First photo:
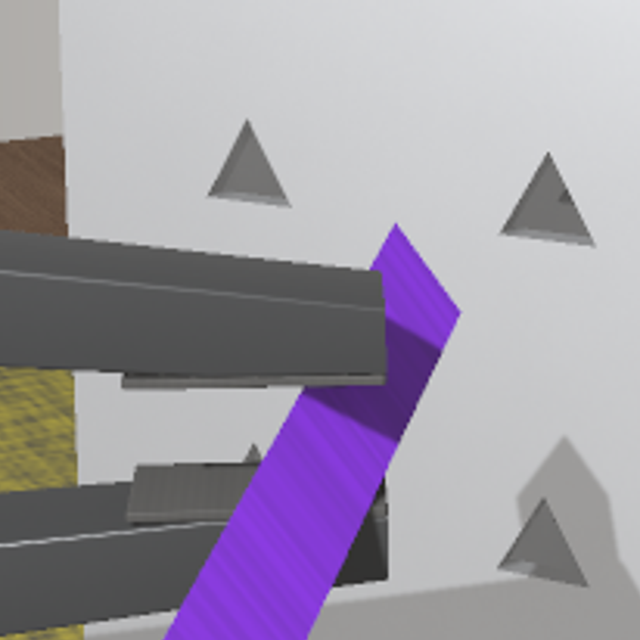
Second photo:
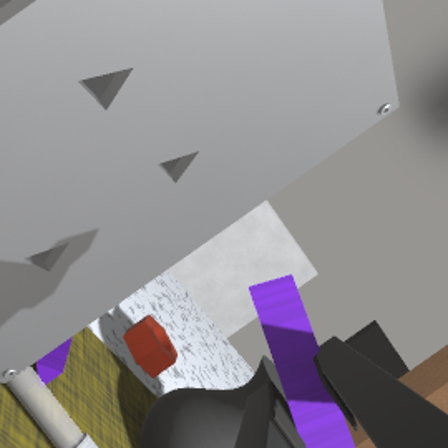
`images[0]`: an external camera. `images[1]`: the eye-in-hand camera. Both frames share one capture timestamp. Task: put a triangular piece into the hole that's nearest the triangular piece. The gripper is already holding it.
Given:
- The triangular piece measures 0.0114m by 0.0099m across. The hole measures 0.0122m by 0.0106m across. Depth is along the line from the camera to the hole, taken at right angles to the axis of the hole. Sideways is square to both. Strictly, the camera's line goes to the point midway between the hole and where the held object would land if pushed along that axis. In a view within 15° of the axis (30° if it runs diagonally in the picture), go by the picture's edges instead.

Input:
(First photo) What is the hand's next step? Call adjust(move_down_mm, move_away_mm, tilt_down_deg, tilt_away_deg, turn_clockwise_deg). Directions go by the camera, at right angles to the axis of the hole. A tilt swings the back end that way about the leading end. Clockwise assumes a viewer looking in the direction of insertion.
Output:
adjust(0.9, 3.0, -18, 2, 0)
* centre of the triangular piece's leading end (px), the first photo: (402, 280)
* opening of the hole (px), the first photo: (547, 210)
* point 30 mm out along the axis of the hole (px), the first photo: (429, 276)
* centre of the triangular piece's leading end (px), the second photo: (265, 283)
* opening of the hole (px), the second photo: (177, 166)
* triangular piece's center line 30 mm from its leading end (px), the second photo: (310, 411)
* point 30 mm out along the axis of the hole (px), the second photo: (234, 254)
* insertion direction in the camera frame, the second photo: [-0.50, -0.72, 0.48]
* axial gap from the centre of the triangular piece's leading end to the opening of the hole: 40.0 mm
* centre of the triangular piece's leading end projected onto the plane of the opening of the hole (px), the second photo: (188, 164)
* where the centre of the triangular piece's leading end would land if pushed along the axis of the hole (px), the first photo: (564, 192)
